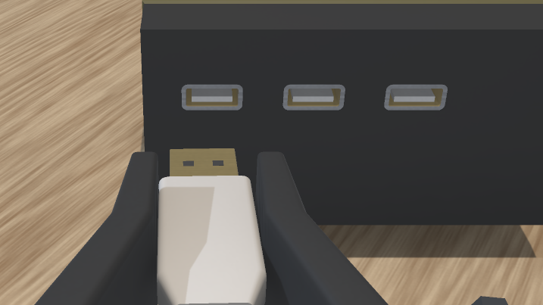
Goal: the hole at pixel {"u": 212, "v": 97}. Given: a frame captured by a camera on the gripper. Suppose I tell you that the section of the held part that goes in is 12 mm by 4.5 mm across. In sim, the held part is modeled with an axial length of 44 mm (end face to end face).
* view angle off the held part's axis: 30 degrees
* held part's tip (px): x=202, y=158

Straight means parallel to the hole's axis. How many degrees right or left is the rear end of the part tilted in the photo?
2° right.

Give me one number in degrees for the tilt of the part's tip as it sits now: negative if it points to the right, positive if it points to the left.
+2°
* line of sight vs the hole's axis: 28 degrees
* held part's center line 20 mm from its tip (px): x=206, y=218

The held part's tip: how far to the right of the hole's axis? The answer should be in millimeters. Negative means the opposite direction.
-2.4

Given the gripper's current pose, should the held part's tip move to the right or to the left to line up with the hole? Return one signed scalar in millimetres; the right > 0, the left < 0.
2.4
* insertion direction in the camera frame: [0.00, -0.51, 0.86]
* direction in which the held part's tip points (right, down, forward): [-0.03, -0.46, 0.89]
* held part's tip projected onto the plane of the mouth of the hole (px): x=200, y=60
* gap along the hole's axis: 41.7 mm
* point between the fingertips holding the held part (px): x=207, y=207

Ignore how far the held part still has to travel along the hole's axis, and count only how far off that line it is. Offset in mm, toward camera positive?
9.7 mm

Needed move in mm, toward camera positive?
-9.7 mm

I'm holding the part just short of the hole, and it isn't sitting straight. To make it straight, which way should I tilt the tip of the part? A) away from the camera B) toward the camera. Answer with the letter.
B

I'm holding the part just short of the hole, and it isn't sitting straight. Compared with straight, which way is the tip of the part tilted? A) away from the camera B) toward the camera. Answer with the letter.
A
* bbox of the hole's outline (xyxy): [185, 88, 238, 106]
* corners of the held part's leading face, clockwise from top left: x=169, y=148, x=234, y=147, x=234, y=168, x=169, y=169
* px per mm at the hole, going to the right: 4.3

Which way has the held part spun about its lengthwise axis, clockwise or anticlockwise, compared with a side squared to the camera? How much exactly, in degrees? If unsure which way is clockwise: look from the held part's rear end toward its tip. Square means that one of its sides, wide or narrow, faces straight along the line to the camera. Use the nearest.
4 degrees clockwise
